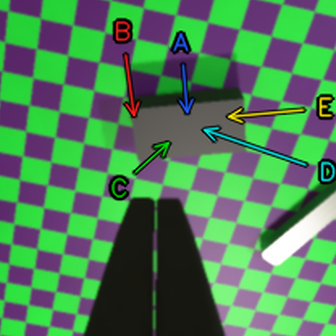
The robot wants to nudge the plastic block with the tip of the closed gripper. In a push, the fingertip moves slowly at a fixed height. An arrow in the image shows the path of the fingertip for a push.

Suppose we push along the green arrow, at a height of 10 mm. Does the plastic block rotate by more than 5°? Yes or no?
Yes
